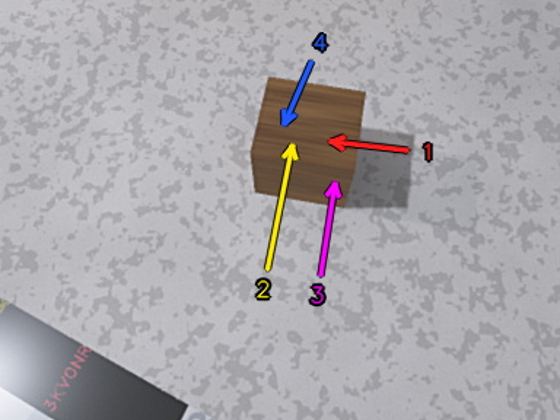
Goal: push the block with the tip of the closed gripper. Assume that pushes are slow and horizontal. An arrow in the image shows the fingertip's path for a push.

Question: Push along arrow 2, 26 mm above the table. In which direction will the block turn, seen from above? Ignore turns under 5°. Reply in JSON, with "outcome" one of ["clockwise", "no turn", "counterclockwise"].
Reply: {"outcome": "clockwise"}
